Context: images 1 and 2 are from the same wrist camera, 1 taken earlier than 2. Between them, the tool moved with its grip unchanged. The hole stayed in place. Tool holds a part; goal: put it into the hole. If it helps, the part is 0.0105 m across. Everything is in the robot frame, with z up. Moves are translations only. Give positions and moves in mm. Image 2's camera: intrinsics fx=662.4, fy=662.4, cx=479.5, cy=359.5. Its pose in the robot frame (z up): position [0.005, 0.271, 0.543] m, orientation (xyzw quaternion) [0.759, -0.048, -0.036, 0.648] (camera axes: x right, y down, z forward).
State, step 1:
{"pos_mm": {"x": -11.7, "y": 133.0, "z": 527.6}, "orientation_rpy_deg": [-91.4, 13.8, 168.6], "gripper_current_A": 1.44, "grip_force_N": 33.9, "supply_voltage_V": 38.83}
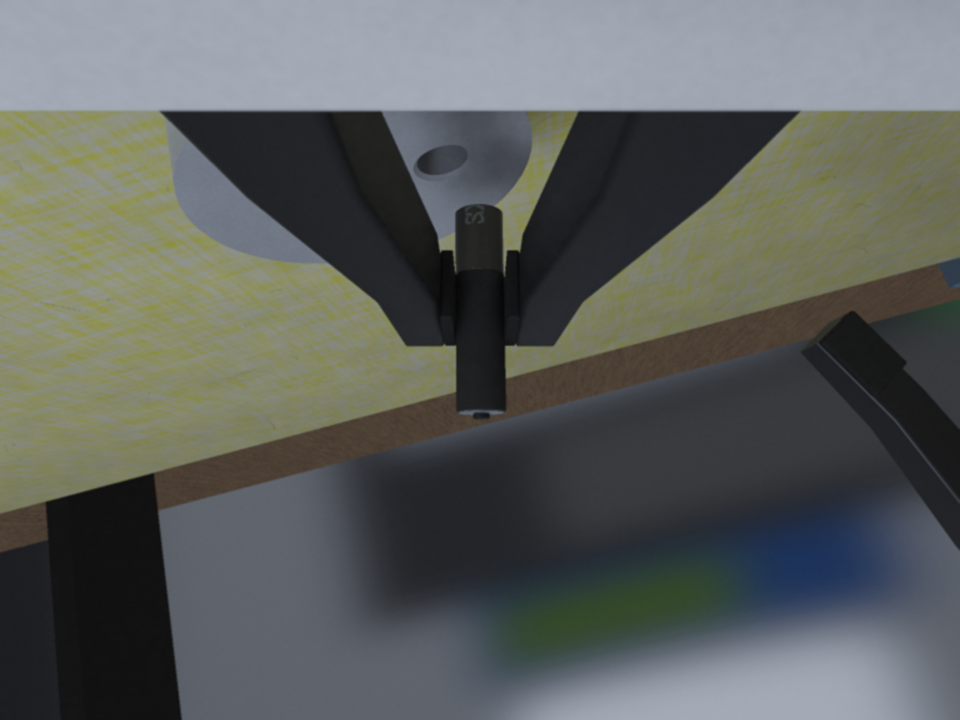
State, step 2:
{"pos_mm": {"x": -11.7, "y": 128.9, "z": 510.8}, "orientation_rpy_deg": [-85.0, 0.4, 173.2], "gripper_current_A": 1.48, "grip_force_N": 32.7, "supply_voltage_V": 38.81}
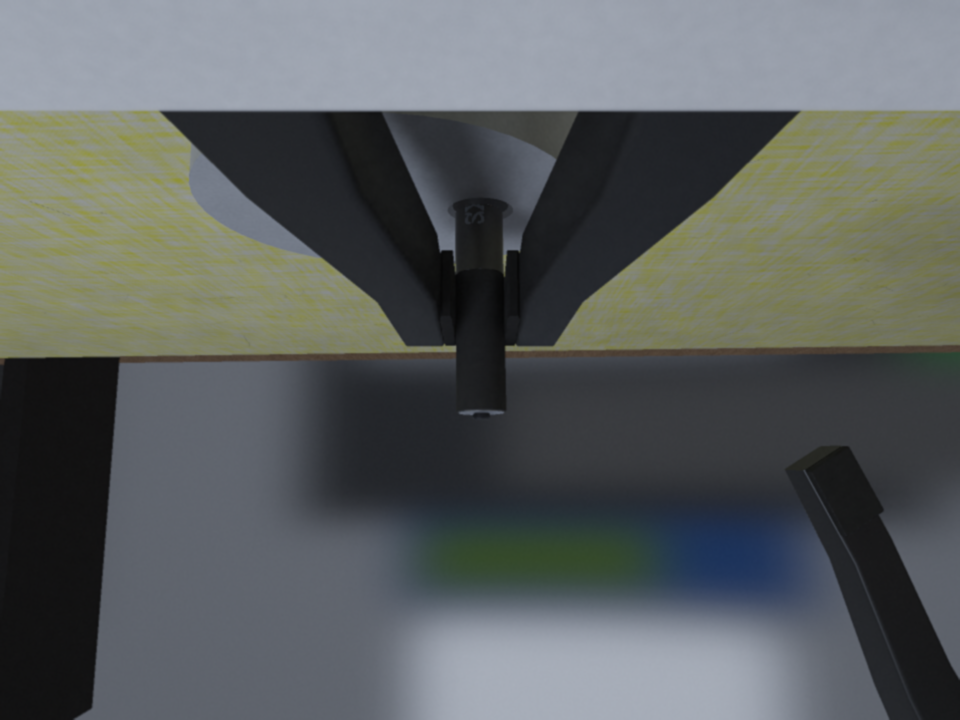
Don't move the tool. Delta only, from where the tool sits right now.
{"x": 0.0, "y": 0.0, "z": 0.0}

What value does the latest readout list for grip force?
32.7 N
